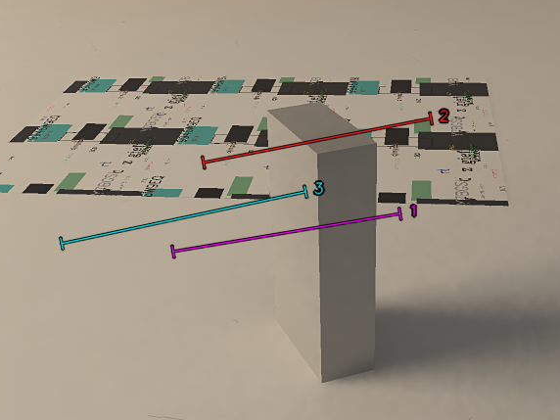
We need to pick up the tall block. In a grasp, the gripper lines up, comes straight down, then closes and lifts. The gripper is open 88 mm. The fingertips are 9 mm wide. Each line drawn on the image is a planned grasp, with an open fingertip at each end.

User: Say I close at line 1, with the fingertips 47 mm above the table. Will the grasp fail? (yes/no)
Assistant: no
